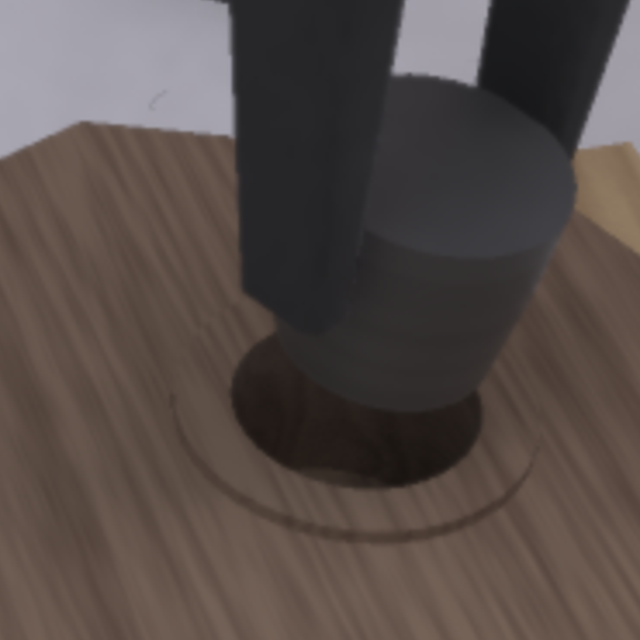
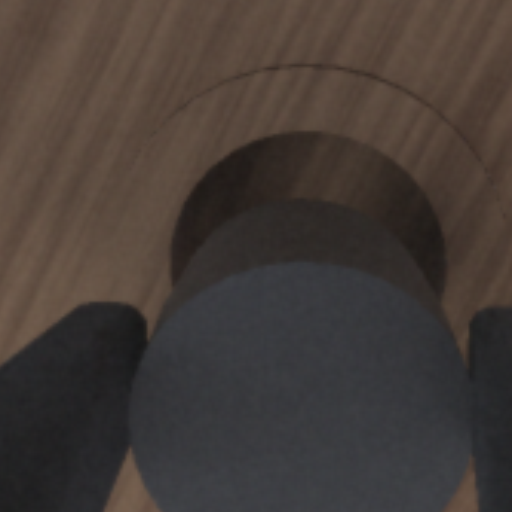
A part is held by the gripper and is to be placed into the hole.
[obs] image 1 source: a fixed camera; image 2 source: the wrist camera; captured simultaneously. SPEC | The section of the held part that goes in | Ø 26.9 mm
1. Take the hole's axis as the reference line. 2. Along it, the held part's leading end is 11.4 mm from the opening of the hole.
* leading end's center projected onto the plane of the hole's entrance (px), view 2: [308, 285]
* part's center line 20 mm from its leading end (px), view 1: [428, 191]
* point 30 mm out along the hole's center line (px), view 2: [290, 359]
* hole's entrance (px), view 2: [308, 266]
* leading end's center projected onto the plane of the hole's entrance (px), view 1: [369, 410]
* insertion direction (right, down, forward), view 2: [0.00, -0.28, 0.96]
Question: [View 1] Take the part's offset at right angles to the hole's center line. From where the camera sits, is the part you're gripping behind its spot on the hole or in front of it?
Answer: In front
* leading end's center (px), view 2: [302, 317]
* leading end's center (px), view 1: [383, 332]
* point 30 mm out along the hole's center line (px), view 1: [392, 189]
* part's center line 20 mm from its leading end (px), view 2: [302, 405]
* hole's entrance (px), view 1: [356, 401]
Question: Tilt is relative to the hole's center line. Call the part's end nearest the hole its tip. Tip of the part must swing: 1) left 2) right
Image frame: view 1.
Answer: 2
